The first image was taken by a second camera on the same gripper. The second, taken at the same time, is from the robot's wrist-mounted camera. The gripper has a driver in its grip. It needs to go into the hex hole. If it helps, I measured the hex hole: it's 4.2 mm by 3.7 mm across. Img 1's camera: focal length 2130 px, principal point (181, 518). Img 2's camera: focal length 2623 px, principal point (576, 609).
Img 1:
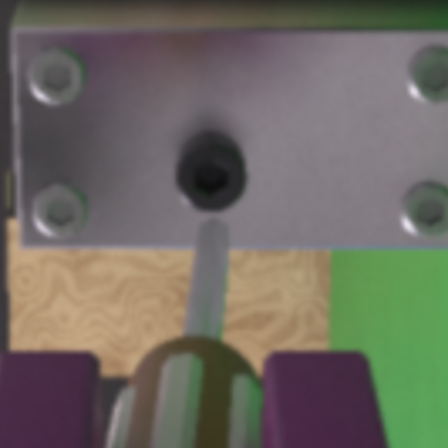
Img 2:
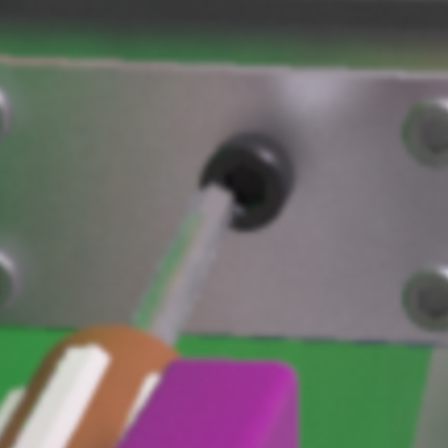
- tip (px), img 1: (214, 232)
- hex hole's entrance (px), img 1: (211, 179)
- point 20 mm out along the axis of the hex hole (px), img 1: (213, 228)
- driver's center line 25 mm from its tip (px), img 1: (206, 299)
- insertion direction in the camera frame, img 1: [0.00, -0.42, 0.91]
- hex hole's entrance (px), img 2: (242, 189)
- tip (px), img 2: (213, 205)
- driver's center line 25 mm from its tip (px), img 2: (174, 285)
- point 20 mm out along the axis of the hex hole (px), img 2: (205, 243)
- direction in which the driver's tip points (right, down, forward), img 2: [0.00, -0.41, 0.91]
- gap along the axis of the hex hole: 14.8 mm
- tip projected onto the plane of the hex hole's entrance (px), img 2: (240, 167)
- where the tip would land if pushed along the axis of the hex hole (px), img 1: (212, 196)
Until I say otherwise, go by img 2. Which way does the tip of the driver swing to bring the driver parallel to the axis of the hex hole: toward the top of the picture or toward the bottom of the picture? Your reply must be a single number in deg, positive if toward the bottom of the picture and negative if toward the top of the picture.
1
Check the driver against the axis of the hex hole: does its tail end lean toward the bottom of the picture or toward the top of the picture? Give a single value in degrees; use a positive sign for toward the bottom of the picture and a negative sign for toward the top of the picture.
1
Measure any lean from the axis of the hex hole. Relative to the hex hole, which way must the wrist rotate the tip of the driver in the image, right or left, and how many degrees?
Right, 3 degrees
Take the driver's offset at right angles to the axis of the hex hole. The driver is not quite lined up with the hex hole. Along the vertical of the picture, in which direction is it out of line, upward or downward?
Upward
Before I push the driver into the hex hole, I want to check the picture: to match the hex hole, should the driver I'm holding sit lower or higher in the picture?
lower
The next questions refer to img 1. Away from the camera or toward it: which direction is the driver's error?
Away from the camera.
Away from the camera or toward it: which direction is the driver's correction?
Toward the camera.
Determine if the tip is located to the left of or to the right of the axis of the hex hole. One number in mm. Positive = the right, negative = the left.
0.1
